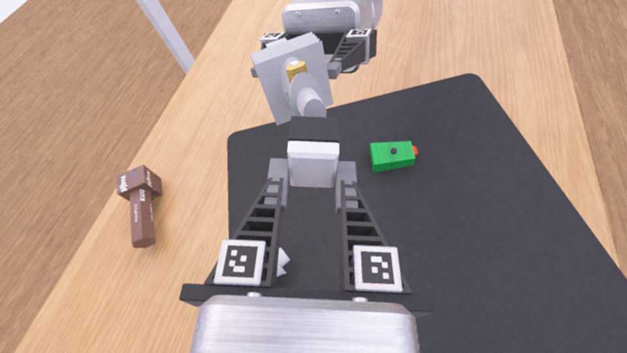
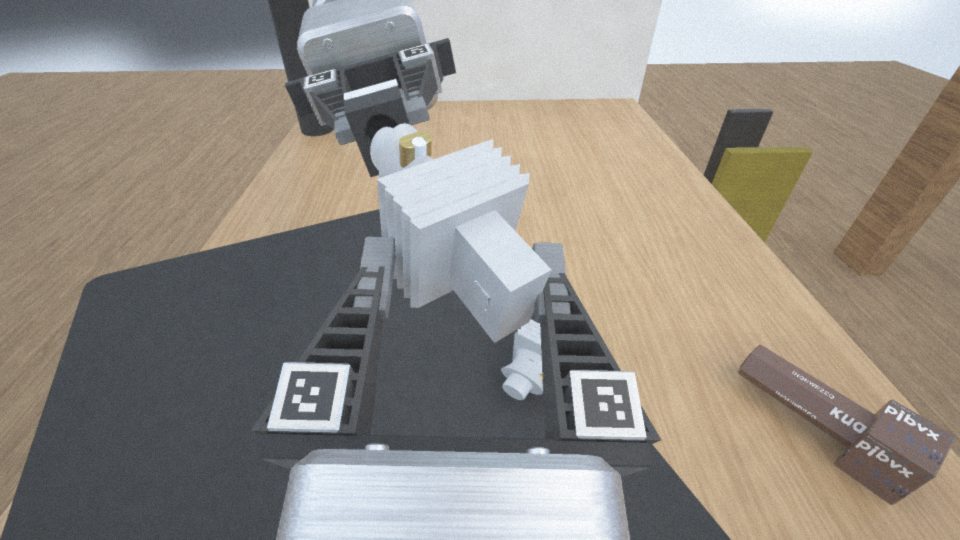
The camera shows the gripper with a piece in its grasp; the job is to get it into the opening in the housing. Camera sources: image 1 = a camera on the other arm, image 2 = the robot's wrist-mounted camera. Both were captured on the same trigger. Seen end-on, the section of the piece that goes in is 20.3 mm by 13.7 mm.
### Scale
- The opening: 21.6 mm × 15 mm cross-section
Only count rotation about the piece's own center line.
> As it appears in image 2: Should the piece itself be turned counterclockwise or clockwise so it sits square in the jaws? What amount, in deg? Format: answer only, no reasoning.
5° counterclockwise
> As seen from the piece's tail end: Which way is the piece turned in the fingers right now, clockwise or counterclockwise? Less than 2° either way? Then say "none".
Clockwise
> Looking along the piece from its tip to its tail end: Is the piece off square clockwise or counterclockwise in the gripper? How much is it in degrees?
5° counterclockwise
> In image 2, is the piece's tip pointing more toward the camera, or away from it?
Away
